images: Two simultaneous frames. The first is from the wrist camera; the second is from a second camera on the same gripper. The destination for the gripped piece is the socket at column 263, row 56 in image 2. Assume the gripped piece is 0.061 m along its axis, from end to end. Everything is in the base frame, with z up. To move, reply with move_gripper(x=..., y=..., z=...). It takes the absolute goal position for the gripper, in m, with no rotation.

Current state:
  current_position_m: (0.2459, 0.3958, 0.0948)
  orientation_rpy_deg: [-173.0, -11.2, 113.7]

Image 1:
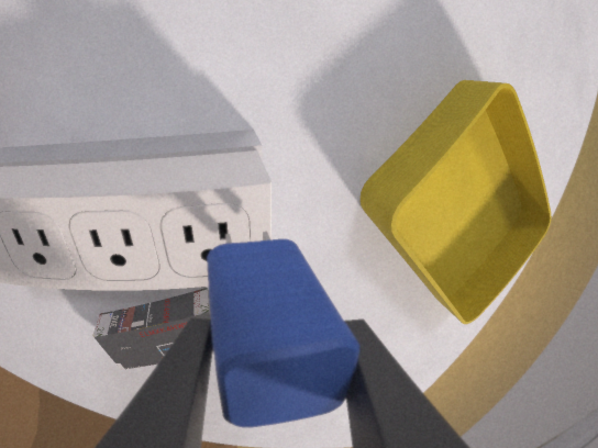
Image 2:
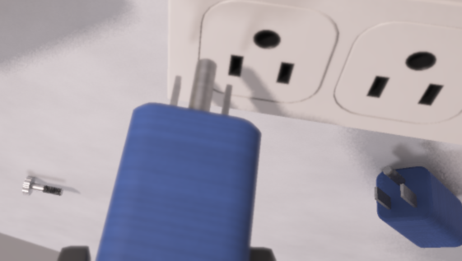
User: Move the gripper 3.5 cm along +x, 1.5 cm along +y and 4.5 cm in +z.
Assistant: move_gripper(x=0.2809, y=0.4108, z=0.1398)

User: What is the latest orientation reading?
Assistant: [-173.0, -11.2, 113.7]
